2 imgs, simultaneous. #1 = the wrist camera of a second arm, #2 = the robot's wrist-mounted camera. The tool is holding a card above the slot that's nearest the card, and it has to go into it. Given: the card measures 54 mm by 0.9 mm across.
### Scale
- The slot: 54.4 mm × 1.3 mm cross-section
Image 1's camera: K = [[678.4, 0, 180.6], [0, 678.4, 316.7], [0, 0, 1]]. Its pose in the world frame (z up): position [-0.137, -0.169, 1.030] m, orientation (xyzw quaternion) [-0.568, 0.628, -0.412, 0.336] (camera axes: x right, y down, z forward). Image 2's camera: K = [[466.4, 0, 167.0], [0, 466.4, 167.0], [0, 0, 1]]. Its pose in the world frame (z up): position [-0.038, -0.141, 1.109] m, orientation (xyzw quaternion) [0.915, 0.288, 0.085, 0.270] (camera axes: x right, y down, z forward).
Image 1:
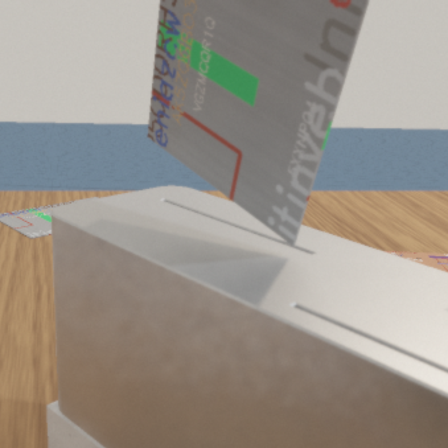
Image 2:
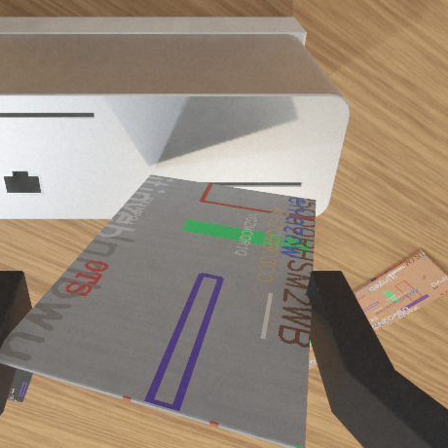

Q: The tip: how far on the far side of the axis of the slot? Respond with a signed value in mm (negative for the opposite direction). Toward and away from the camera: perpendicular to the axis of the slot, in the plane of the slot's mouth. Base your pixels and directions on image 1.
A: -4.2
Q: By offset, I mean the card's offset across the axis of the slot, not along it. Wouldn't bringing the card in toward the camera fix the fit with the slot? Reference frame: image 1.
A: No
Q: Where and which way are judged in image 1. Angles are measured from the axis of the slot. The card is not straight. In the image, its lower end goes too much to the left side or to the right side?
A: left
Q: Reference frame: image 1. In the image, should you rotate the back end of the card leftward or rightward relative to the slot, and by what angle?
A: Leftward, 6°
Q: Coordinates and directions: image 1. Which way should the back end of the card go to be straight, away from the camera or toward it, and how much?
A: Away from the camera, 19 degrees.
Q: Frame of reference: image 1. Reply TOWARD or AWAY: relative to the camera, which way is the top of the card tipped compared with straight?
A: TOWARD
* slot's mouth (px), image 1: [230, 223]
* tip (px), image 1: [215, 187]
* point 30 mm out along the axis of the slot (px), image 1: [240, 105]
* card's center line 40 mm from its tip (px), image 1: [244, 29]
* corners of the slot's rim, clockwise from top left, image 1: [163, 200], [167, 199], [311, 251], [308, 252]
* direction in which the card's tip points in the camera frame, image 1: [-0.12, 0.69, 0.71]
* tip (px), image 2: [229, 187]
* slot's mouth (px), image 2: [223, 184]
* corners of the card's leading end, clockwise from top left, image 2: [154, 174], [311, 198], [311, 201], [154, 177]
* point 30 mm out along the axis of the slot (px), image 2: [233, 242]
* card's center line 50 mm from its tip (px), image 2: [189, 274]
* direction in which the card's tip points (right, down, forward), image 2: [0.30, -0.36, 0.88]
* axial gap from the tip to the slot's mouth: 10.5 mm
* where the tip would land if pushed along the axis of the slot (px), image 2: [226, 169]
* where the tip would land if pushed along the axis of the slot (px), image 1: [212, 227]
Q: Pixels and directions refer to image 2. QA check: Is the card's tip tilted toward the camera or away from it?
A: The tip is tilted 14° away from the camera.
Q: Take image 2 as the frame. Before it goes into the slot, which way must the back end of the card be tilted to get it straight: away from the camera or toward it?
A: The back end must be tilted 14° away from the camera.
